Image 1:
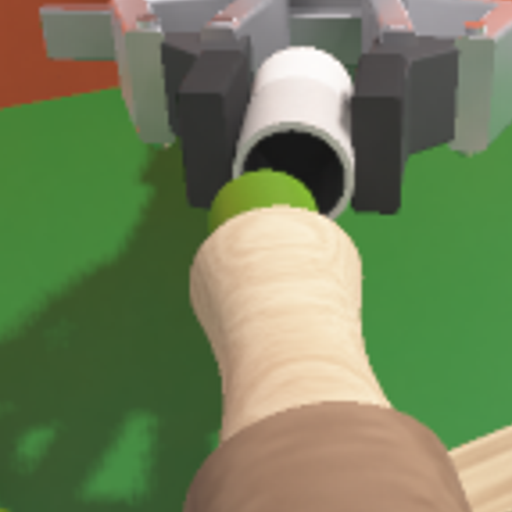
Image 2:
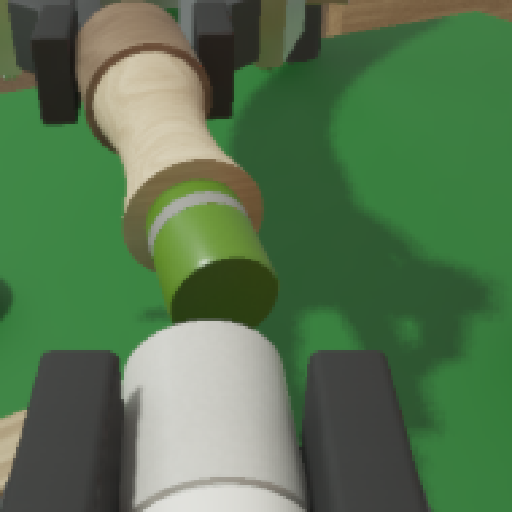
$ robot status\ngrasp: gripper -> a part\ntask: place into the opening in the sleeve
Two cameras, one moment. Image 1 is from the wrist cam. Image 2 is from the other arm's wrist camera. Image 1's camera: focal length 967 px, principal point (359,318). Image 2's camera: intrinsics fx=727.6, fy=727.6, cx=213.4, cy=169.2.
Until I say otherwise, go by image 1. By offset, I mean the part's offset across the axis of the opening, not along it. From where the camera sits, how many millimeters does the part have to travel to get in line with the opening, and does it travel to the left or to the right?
4 mm, to the right
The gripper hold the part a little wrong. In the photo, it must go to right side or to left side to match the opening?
Right side
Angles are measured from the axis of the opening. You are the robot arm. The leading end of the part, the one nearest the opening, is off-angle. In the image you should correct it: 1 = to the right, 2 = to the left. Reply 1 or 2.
1
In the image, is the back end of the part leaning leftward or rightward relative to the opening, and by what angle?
Rightward, 10°
